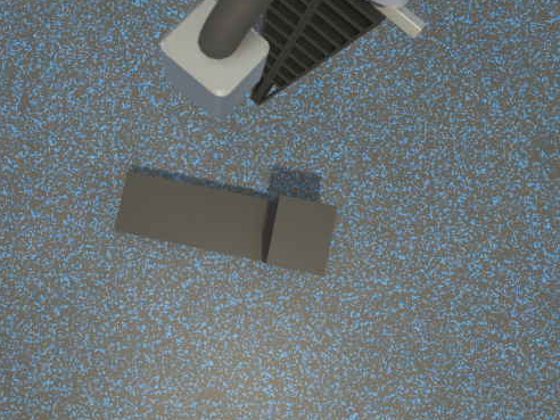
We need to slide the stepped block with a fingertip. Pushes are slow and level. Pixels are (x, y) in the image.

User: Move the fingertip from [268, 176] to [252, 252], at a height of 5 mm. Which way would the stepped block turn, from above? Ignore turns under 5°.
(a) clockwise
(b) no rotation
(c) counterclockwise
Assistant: a
